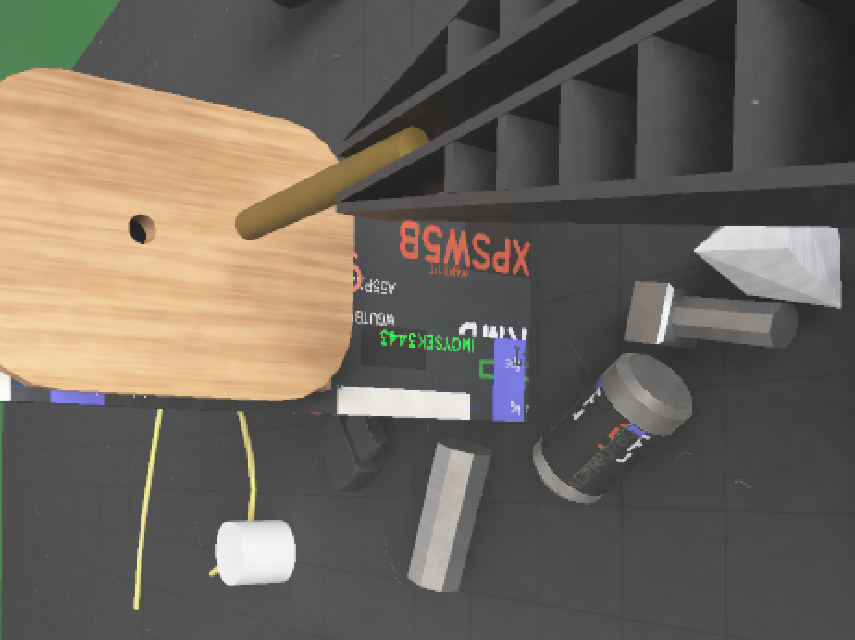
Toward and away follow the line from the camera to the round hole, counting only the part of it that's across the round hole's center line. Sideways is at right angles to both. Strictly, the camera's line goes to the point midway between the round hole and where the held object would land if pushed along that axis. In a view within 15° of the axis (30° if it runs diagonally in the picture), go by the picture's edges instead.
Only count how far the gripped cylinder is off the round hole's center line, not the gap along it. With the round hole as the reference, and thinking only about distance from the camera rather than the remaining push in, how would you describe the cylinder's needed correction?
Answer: Closer to the camera
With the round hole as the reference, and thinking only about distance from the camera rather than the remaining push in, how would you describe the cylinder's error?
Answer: Further from the camera than the target
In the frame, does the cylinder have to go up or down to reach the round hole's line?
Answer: It has to go up in the frame.
